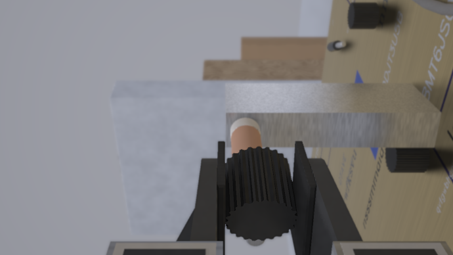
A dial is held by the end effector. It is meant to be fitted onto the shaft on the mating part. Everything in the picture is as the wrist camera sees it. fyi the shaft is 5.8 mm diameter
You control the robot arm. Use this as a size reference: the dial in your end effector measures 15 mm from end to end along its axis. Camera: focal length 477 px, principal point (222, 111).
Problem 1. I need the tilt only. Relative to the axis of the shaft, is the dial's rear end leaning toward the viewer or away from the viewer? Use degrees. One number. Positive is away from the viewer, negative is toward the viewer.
20.2
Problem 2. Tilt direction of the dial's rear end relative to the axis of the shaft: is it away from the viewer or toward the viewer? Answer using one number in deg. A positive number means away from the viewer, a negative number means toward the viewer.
20.2
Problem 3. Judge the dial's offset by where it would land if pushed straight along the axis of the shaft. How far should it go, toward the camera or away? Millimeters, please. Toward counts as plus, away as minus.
-32.6 mm
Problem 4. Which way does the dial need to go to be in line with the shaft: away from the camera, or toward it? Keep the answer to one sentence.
It needs to go away from the camera.
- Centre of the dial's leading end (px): (255, 168)
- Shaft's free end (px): (255, 239)
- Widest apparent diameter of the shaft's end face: 16 px
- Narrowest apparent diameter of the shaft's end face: 12 px
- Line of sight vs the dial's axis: 51.3 degrees
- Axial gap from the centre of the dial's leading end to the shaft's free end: 13.9 mm
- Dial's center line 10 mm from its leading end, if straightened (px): (258, 191)
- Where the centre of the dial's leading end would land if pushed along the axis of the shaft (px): (252, 141)
